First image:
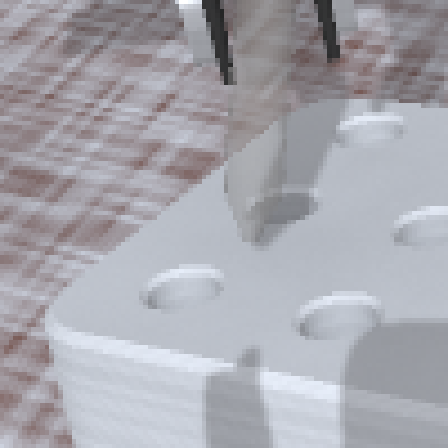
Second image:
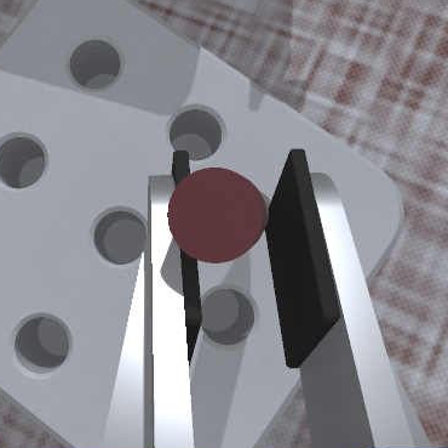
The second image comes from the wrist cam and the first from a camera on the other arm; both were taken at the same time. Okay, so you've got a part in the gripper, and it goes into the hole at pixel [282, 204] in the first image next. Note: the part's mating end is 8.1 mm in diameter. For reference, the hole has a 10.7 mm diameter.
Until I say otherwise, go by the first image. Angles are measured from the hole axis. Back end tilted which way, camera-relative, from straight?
Away from the camera.

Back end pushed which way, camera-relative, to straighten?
Toward the camera.

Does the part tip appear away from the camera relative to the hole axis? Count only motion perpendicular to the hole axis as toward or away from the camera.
no

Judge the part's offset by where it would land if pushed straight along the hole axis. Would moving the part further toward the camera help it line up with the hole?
No

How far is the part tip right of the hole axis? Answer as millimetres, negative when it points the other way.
-5.4

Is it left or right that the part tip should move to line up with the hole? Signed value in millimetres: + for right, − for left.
5.4

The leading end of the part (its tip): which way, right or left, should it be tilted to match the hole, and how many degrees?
Right, 13°

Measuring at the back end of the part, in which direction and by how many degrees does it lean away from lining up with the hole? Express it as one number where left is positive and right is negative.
-13°
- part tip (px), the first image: (250, 240)
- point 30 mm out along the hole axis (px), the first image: (247, 17)
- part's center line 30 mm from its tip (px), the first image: (263, 31)
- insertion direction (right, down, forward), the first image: [0.19, 0.89, 0.41]
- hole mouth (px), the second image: (227, 317)
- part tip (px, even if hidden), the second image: (253, 211)
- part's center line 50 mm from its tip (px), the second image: (218, 214)
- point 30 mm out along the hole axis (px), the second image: (251, 336)
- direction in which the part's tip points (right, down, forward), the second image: [0.26, 0.06, 0.96]
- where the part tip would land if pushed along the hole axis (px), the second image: (249, 214)
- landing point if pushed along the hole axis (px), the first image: (256, 272)
